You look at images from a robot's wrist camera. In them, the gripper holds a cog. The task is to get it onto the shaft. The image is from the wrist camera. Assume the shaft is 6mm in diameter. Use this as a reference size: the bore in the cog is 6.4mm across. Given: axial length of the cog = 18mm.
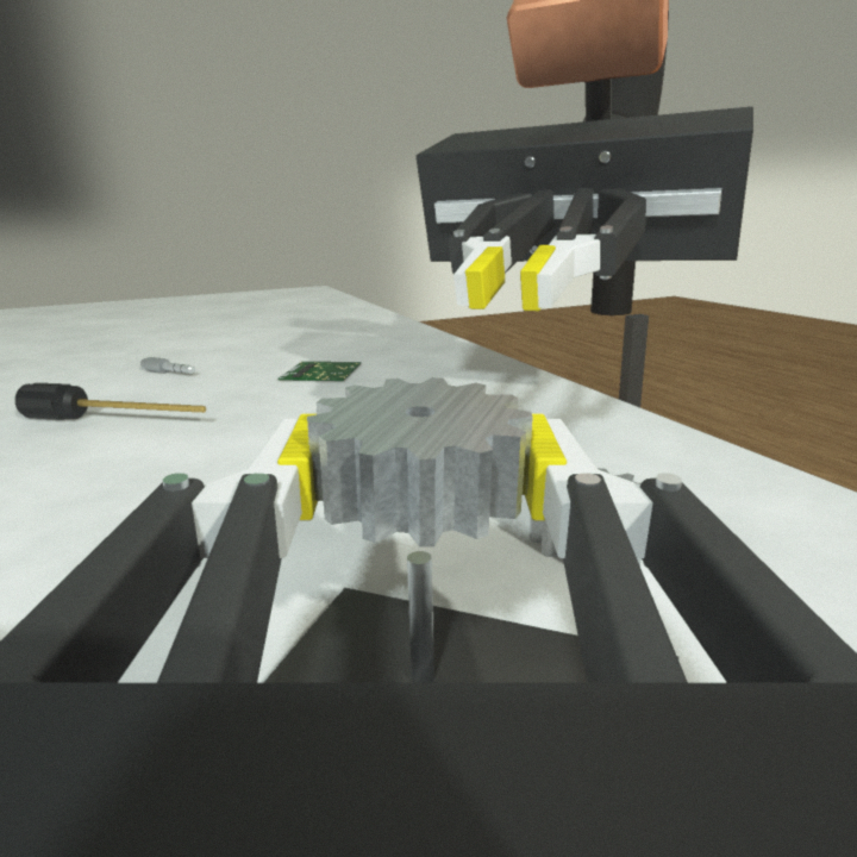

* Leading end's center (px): (420, 488)
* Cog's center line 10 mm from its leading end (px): (420, 447)
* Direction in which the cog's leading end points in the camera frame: [0.00, 0.92, 0.38]
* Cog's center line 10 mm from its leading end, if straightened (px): (418, 446)
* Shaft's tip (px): (419, 557)
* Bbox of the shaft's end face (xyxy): [406, 551, 431, 564]
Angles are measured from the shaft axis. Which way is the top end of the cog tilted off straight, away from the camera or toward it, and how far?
Toward the camera, 3 degrees
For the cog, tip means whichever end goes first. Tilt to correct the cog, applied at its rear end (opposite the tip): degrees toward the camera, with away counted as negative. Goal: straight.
-3°
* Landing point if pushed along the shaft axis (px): (422, 566)
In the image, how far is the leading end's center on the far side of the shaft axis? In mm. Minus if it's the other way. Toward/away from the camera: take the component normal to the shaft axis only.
-4
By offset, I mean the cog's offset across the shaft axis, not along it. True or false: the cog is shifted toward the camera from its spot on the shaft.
True
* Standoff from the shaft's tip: 20 mm
